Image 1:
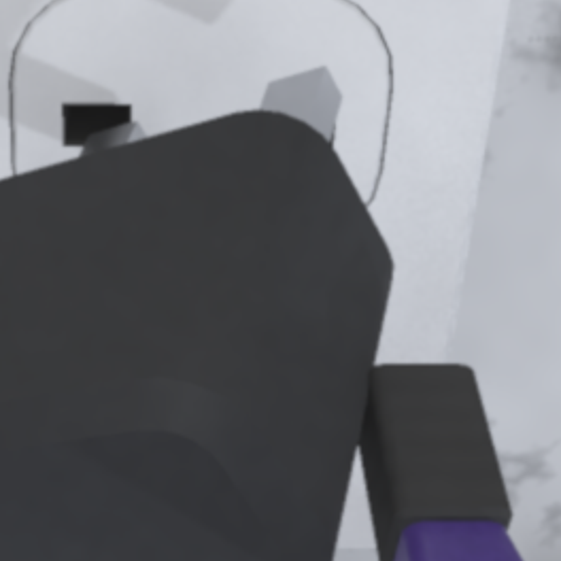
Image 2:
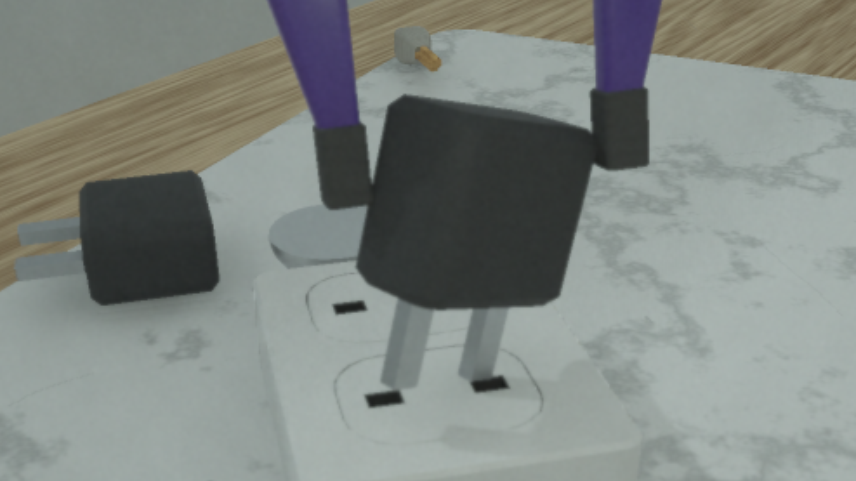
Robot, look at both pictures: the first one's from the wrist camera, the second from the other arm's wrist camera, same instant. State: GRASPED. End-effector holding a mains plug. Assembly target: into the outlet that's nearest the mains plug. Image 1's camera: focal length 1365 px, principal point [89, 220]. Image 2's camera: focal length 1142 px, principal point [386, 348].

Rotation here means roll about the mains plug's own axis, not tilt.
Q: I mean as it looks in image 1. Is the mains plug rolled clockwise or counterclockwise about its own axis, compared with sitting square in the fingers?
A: Counterclockwise
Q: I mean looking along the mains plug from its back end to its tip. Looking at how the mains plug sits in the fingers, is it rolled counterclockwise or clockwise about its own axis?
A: Counterclockwise
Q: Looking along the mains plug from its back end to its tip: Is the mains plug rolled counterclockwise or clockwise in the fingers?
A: Counterclockwise
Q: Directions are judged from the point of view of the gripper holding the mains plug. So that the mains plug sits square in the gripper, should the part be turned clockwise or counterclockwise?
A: Clockwise
